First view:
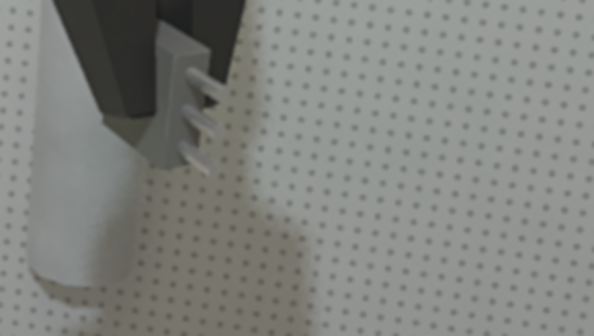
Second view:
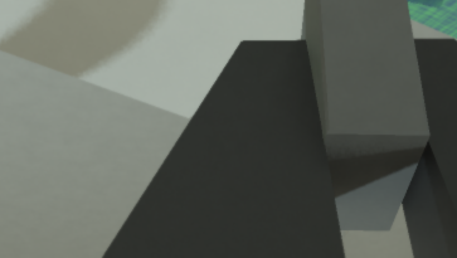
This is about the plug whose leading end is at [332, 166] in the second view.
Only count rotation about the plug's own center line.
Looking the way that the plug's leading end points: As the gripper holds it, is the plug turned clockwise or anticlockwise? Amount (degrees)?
clockwise, 2°

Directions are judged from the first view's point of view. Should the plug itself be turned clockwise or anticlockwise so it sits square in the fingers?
clockwise

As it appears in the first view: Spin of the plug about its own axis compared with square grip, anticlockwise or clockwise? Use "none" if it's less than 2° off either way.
none

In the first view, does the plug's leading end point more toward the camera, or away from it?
toward
